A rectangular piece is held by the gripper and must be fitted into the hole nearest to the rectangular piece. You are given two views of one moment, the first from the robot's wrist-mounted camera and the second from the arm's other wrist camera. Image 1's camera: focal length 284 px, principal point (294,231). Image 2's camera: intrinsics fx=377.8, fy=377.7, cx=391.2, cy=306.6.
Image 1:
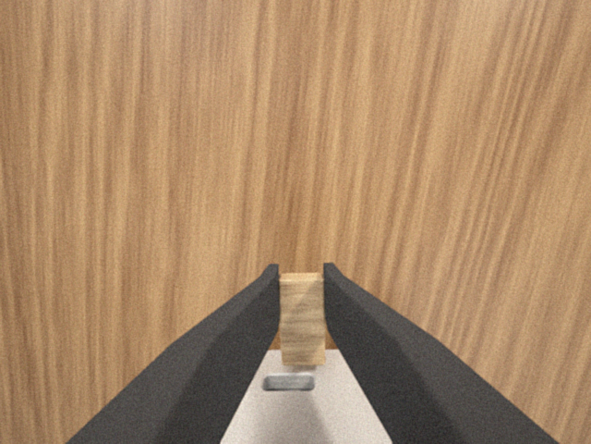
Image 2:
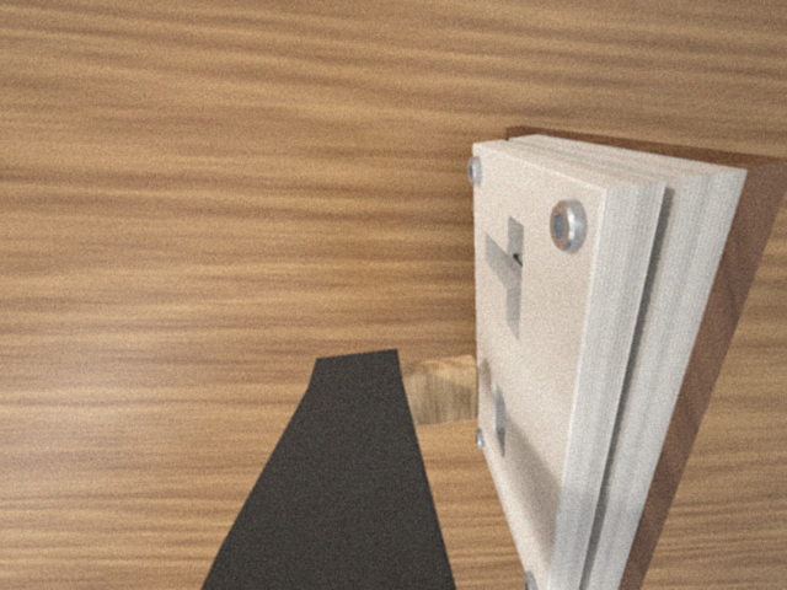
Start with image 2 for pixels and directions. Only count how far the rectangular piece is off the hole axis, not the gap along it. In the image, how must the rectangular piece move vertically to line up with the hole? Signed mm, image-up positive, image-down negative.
-9 mm
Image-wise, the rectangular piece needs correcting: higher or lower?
Lower
